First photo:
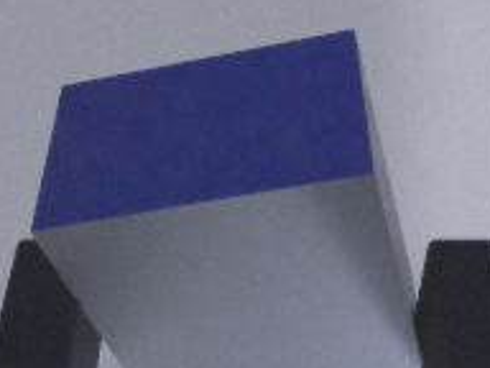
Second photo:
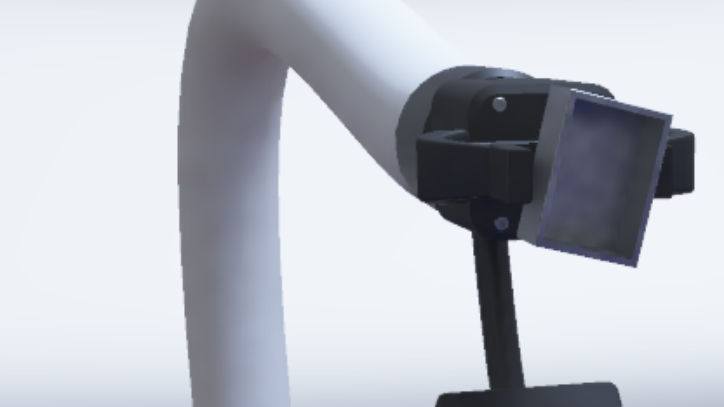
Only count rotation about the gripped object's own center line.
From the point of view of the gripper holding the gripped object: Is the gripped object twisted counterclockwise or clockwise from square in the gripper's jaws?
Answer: Counterclockwise
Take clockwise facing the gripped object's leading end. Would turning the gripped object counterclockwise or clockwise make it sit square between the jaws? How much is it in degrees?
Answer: Counterclockwise, 14.0°
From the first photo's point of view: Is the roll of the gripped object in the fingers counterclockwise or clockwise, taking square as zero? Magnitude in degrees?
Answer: Counterclockwise, 14.0°
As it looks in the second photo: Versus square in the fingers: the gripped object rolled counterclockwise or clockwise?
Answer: Clockwise
